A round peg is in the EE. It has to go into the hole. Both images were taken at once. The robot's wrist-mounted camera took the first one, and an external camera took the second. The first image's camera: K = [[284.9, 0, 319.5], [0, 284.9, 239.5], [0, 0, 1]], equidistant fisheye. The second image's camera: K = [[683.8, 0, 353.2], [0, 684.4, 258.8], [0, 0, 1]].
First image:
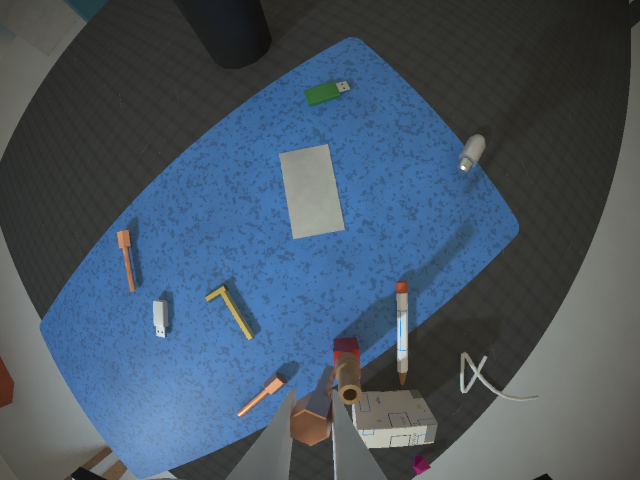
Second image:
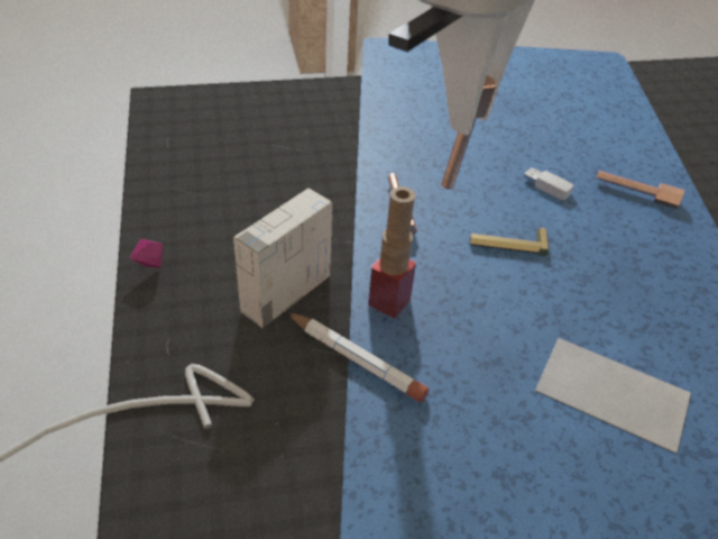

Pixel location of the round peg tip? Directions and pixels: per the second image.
x=447, y=185
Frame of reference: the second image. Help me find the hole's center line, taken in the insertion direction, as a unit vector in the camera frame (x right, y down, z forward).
[-0.05, 0.72, 0.69]
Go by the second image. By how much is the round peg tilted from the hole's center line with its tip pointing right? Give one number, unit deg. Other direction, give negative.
-7
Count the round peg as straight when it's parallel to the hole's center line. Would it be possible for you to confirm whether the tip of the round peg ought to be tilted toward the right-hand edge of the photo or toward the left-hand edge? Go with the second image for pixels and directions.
It ought to be tilted toward the right-hand edge.
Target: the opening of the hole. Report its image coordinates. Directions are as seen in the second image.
x=402, y=194
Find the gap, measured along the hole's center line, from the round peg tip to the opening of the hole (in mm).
10.6 mm
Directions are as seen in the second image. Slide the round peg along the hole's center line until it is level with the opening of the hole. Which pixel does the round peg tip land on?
x=444, y=200
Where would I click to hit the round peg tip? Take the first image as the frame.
x=330, y=371
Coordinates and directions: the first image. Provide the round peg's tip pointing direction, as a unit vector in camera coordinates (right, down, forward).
[0.15, 0.13, 0.98]
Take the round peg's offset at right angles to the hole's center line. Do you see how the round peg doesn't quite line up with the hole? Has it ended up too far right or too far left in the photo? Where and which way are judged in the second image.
It's ended up too far right.
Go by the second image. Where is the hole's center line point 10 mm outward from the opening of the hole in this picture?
x=404, y=180
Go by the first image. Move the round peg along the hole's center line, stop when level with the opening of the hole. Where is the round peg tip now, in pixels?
x=330, y=364
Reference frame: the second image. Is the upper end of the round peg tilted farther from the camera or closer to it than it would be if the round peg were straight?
farther
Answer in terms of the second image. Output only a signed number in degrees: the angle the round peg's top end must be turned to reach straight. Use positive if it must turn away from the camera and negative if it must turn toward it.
-2
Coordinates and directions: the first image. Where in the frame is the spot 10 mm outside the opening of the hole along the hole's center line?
x=350, y=402
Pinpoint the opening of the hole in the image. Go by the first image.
x=350, y=394
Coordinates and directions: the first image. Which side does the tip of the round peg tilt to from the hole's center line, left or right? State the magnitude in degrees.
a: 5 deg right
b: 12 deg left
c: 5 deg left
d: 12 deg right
a
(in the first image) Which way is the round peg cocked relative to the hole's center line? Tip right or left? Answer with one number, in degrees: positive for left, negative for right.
-5
